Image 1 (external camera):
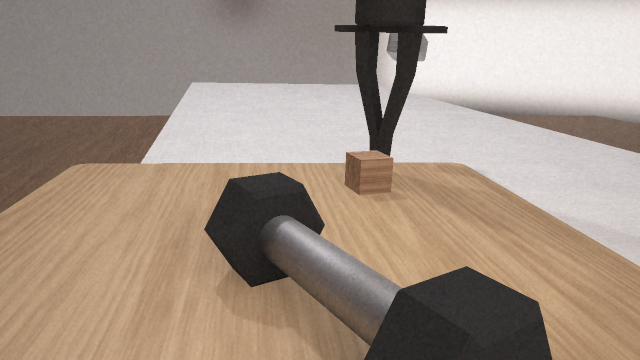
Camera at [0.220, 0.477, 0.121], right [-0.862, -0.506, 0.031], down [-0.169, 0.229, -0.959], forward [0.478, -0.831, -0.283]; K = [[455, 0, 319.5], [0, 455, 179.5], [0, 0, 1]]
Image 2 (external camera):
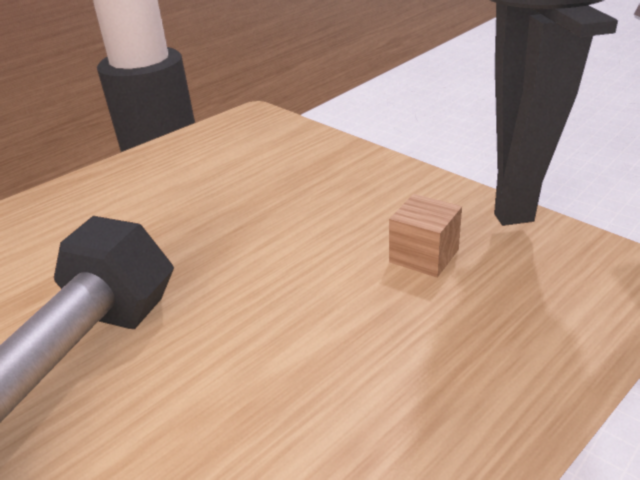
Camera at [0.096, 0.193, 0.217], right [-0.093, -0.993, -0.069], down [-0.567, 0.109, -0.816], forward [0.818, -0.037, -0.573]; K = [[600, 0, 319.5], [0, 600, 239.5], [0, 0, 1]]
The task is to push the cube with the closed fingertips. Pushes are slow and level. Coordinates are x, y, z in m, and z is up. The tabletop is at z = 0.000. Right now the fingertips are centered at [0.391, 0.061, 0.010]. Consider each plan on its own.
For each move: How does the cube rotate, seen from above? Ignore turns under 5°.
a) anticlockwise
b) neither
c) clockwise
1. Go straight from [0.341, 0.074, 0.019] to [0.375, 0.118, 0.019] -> b
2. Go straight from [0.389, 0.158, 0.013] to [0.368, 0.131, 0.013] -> a
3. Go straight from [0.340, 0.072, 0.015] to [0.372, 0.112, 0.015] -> b
